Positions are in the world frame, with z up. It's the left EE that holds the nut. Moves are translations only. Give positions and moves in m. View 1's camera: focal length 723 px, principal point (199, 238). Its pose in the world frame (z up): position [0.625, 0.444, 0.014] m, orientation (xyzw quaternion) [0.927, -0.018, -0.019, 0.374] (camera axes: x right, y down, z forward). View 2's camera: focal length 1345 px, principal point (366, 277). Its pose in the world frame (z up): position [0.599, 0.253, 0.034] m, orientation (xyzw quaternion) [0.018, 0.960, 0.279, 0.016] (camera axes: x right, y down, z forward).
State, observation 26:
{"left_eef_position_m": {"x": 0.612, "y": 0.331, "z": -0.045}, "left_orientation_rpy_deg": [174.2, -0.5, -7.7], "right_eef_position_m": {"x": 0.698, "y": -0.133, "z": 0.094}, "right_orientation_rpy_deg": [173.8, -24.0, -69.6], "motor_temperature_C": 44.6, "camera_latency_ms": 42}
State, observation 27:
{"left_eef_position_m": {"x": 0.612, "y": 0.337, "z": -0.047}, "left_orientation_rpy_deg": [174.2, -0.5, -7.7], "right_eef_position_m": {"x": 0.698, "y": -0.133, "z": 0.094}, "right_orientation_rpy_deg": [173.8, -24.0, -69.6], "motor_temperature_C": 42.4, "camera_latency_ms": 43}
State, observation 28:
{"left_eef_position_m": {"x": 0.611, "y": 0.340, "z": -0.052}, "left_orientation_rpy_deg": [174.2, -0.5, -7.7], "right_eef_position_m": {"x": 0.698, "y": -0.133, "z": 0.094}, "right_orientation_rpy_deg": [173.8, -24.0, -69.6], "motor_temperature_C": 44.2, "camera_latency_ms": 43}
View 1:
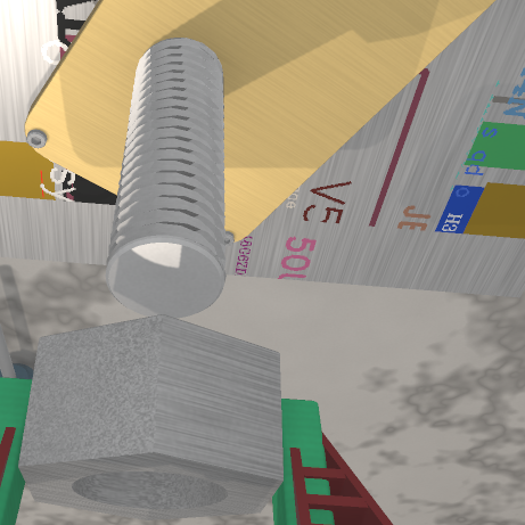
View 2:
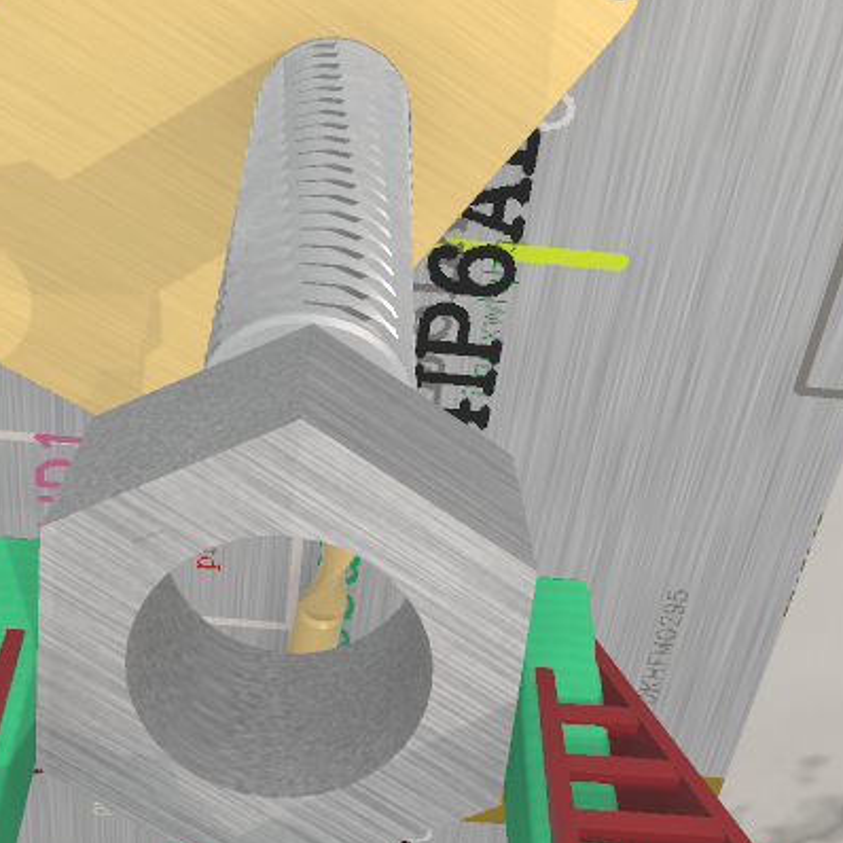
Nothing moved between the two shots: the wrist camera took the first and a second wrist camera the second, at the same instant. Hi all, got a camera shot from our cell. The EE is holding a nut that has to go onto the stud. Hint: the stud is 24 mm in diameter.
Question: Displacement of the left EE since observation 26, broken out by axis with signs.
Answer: {"x": -0.001, "y": 0.009, "z": -0.007}
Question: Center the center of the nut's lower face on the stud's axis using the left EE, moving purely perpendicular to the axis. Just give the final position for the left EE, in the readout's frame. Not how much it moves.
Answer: {"x": 0.611, "y": 0.340, "z": -0.052}
